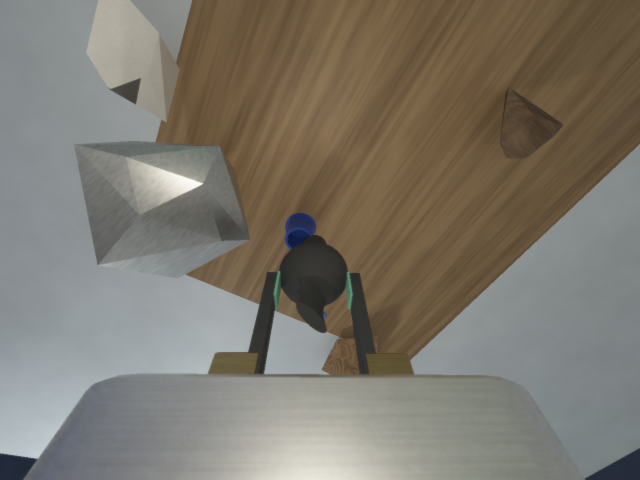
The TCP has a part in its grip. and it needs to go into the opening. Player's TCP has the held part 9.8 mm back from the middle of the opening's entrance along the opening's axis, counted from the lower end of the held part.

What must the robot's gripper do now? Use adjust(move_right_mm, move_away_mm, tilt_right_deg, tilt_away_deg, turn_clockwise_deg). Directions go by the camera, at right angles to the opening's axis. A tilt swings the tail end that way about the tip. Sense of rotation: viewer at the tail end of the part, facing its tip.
adjust(-10.9, 2.3, 1, 0, 0)
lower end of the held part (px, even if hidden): [314, 245]
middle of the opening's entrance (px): [298, 240]
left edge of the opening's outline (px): [287, 239]
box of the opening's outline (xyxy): [287, 229, 310, 250]
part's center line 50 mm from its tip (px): [312, 293]
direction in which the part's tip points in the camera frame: [0.00, -0.46, 0.89]
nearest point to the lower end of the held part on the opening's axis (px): [298, 246]
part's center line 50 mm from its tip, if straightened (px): [314, 293]
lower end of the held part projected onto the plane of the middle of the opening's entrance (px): [314, 238]
